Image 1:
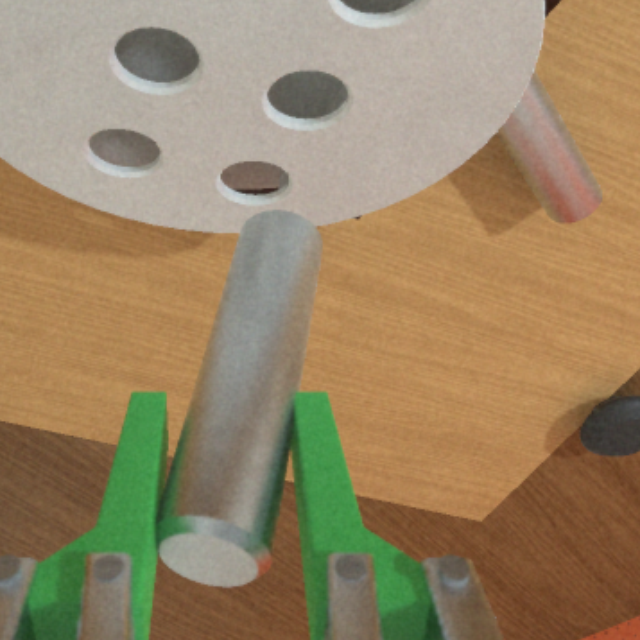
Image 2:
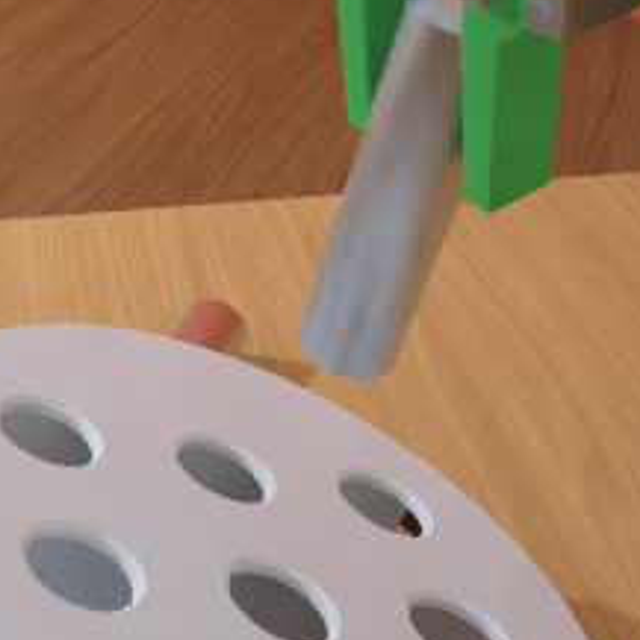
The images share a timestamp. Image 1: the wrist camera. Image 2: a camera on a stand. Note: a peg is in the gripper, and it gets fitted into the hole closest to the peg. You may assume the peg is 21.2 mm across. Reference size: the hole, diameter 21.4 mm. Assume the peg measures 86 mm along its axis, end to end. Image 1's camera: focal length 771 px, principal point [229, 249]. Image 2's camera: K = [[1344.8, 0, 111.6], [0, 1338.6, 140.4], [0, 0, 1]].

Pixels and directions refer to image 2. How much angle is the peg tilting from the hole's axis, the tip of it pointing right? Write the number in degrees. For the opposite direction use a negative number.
5
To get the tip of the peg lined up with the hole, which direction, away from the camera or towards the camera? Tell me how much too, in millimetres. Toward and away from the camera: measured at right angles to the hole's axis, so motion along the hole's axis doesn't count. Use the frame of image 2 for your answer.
towards, 4.9 mm
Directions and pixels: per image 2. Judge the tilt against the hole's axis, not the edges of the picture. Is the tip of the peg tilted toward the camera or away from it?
away
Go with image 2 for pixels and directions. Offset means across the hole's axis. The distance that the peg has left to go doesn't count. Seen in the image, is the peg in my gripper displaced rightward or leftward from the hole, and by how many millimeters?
Rightward, 11.5 mm
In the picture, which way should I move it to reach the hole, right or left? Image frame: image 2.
left
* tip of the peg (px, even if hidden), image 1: [281, 238]
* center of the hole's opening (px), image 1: [307, 102]
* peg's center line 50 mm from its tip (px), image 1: [246, 393]
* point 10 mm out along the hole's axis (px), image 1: [307, 132]
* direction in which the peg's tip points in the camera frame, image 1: [0.20, -0.64, 0.74]
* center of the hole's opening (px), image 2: [224, 467]
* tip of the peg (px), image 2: [345, 349]
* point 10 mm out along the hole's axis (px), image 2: [243, 429]
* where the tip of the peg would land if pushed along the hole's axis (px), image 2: [277, 482]
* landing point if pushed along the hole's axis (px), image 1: [283, 128]
